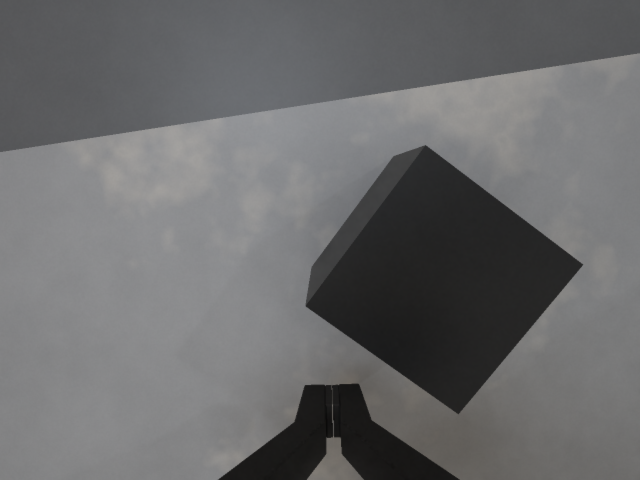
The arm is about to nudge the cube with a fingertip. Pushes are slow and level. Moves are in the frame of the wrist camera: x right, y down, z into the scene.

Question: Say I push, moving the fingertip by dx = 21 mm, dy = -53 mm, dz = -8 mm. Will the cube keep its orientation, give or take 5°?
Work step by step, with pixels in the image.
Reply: The push goes from [332, 399] to [394, 252].
In the image, it goes mostly up.
The center of mass is at [421, 266]. Projected to the push's height, it's at [430, 274].
The push's line passes left of the center of mass.
Pushing up, left of the center of mass, turns it clockwise.
Answer: No.

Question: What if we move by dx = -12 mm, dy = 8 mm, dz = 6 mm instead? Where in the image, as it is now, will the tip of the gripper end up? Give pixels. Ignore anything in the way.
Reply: [298, 416]

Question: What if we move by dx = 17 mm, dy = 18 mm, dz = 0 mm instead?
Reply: [378, 448]
